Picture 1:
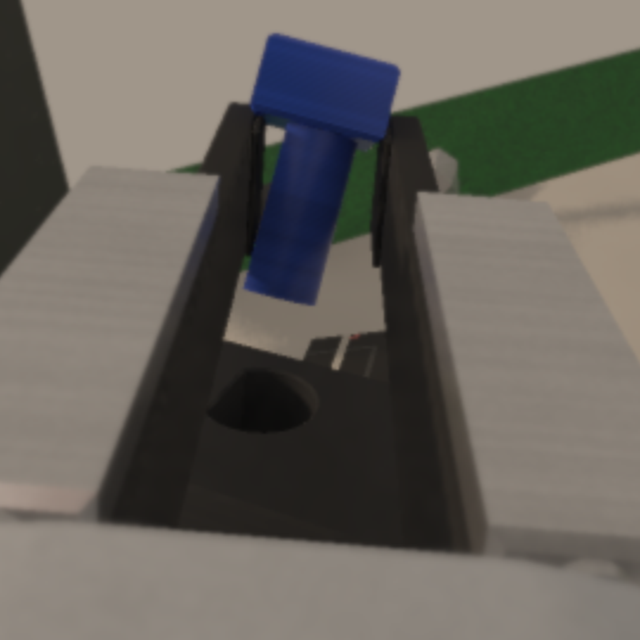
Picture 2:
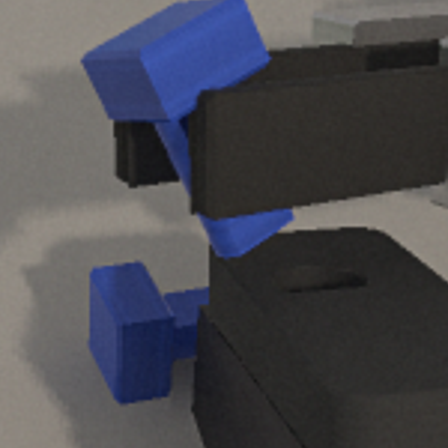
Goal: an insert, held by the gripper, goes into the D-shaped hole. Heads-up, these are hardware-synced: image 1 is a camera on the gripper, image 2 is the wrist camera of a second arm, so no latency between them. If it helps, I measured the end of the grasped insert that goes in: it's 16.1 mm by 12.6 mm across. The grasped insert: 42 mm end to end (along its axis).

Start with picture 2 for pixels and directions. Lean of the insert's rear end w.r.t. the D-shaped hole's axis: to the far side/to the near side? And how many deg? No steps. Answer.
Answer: near side, 4°

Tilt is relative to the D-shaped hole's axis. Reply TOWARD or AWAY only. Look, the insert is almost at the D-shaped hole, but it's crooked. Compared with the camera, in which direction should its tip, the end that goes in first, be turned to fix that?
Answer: TOWARD

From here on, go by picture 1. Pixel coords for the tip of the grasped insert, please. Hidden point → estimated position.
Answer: [270, 293]

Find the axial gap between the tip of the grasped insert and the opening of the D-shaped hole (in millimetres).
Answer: 11.3 mm

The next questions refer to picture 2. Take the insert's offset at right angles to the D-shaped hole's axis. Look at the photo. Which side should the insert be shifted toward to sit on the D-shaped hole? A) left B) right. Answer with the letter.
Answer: B

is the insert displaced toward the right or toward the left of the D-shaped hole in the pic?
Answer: toward the left

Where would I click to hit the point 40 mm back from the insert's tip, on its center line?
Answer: [163, 35]

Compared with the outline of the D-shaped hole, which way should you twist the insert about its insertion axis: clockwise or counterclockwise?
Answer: Twist it clockwise.

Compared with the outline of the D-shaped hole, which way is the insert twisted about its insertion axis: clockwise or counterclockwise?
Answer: It's twisted counterclockwise.

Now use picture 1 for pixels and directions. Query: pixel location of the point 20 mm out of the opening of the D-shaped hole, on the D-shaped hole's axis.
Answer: [266, 284]

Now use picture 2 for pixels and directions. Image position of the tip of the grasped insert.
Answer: [255, 235]

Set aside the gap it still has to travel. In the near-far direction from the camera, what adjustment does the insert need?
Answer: Move it farther from the camera.

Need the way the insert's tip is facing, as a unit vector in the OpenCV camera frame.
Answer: [0.38, 0.83, 0.42]

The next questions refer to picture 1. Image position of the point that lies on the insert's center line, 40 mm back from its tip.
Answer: [329, 69]

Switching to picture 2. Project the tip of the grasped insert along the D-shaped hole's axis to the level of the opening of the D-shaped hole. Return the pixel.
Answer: [254, 293]

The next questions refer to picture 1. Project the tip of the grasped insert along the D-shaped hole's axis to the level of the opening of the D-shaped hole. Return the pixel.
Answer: [266, 351]

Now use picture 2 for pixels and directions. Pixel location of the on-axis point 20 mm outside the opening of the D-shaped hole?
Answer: [320, 178]

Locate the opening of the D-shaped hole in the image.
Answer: [318, 280]

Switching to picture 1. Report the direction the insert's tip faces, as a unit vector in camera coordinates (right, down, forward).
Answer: [-0.26, 0.96, -0.08]

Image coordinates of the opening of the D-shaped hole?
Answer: [258, 398]
